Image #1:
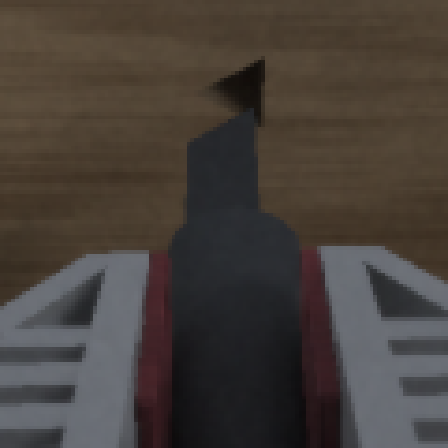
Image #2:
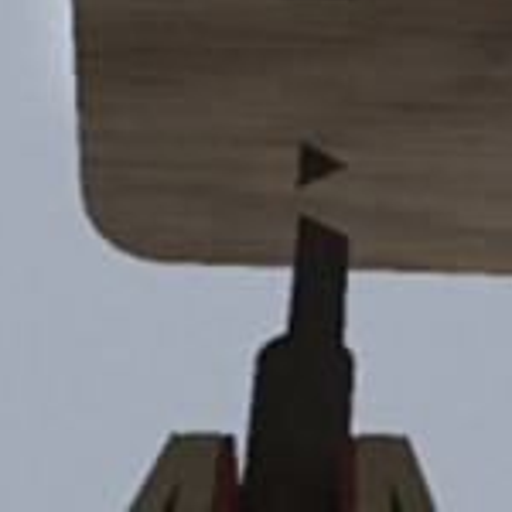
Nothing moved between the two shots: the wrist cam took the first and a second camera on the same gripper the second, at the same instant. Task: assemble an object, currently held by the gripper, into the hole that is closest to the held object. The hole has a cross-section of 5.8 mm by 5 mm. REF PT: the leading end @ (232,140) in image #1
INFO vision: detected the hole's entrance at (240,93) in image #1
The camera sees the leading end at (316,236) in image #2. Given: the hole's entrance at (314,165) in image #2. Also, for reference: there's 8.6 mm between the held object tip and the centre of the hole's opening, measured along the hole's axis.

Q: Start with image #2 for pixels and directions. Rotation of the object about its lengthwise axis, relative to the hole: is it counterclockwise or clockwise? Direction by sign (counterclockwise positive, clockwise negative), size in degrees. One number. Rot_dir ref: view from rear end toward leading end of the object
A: +2
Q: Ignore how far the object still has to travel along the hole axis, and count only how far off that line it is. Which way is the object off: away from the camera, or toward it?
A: away
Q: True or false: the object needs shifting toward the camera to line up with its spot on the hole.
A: True
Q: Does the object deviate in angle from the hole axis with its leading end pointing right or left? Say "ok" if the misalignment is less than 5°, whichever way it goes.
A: ok
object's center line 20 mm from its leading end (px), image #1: (236,311)
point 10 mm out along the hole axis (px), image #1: (244,161)
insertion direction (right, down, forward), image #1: [-0.01, -0.47, 0.88]
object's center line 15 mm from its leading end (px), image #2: (304,376)
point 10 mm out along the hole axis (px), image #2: (306,239)
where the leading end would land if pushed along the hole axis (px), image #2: (322,172)
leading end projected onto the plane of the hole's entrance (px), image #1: (229,82)
